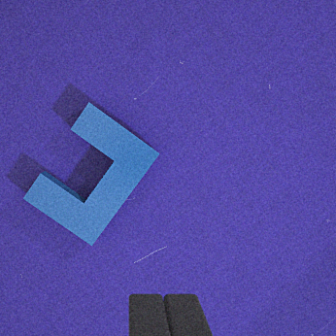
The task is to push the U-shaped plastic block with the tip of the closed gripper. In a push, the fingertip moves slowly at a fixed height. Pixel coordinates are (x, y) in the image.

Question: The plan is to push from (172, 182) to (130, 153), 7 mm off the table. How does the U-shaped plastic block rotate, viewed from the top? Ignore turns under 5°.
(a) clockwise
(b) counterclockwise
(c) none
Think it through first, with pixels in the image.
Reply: In the image, it goes mostly left.
The center of mass is at (96, 178).
The push's line passes above the center of mass.
Pushing left, above the center of mass, turns it counterclockwise.
Answer: b
